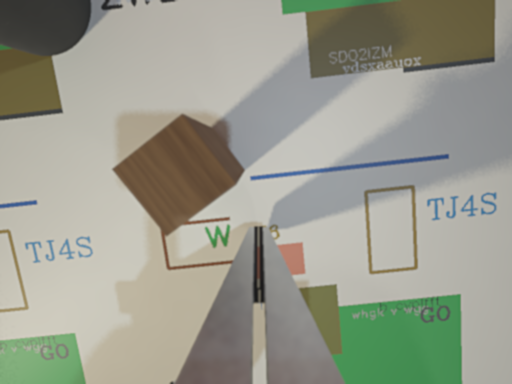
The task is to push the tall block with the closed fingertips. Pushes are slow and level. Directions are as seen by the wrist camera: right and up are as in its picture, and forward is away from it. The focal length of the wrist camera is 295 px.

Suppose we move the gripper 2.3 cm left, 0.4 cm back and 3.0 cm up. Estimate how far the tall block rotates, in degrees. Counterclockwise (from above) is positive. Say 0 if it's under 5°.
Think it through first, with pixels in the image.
The push goes from (258, 235) to (211, 174).
In the image, it goes mostly up.
The center of mass is at (195, 169). Projected to the push's height, it's at (205, 166).
The push's line passes through the center of mass.
Pushing up, through the center of mass, slides it with almost no turn.
Answer: 0

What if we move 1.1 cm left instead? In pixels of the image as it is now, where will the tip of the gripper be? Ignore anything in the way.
(236, 235)
